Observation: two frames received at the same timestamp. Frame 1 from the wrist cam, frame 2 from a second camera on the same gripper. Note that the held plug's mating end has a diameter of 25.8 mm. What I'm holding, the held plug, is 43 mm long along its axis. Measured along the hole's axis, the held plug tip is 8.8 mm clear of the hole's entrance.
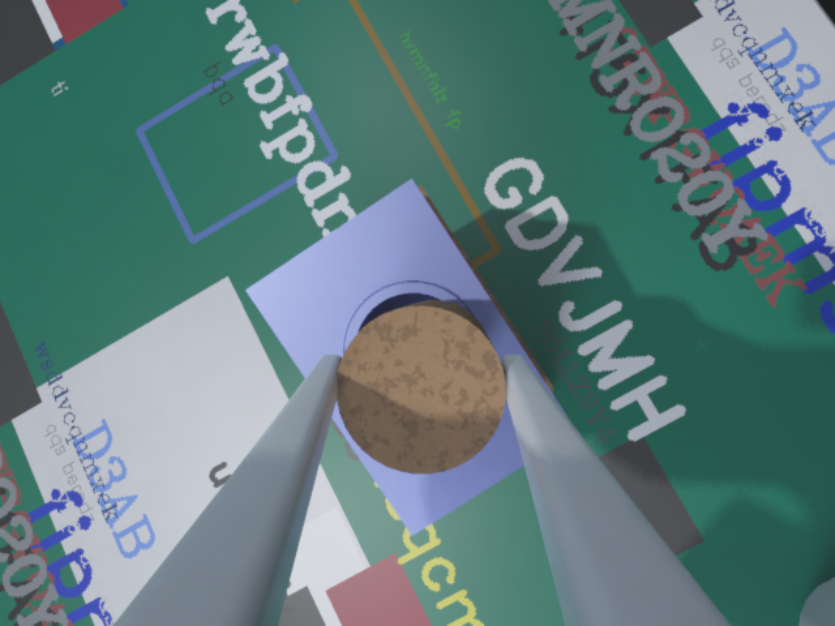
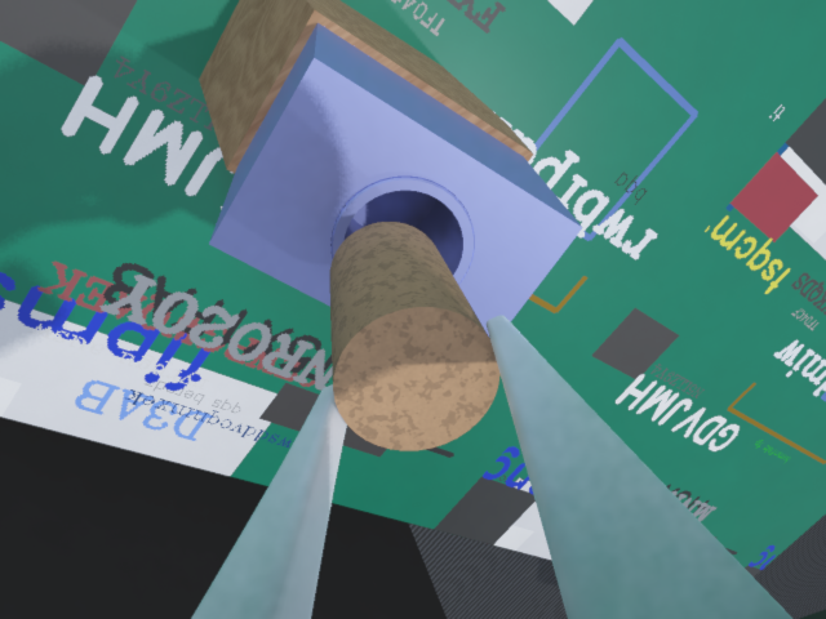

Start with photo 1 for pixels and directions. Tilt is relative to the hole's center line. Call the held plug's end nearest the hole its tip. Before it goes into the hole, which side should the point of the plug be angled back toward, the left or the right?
It should be angled back toward the left.
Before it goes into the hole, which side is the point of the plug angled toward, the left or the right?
It's angled toward the right.
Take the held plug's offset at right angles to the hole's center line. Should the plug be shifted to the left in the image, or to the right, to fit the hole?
It should be shifted to the left.
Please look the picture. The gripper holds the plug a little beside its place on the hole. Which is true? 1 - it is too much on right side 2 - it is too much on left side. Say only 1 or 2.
1
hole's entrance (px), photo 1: [413, 351]
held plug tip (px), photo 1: [434, 355]
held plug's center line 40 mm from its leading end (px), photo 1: [421, 387]
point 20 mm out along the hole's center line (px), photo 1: [409, 364]
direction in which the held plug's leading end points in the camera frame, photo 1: [0.07, -0.08, 0.99]
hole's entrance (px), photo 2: [403, 248]
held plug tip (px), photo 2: [386, 275]
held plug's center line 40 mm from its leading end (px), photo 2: [415, 373]
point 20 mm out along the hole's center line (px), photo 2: [412, 286]
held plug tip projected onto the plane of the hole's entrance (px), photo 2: [383, 258]
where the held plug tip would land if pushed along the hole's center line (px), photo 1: [435, 349]
